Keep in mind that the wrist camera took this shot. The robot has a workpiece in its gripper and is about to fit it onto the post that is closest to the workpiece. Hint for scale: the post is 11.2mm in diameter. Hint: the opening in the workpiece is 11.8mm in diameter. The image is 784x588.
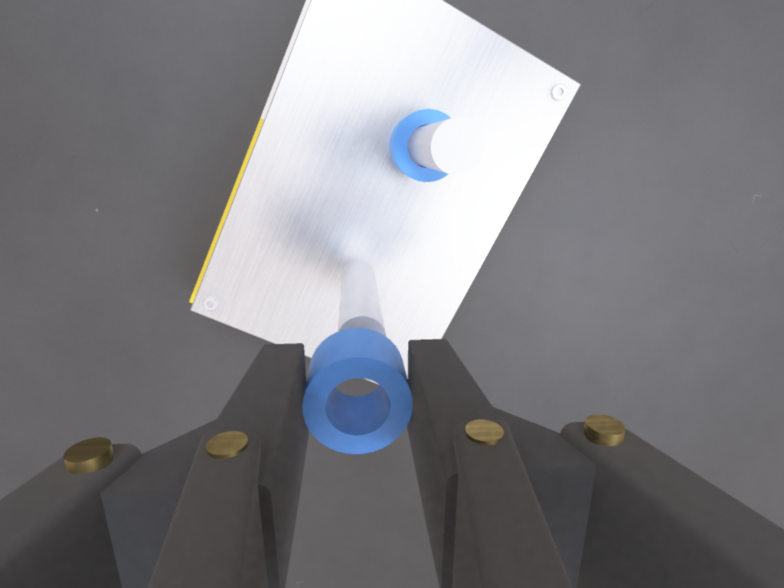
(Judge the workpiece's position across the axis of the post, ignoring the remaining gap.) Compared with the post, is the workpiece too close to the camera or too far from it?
Too far
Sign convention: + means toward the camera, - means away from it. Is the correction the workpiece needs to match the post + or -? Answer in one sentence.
The correction is +.
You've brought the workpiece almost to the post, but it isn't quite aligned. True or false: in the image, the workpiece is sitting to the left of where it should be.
True
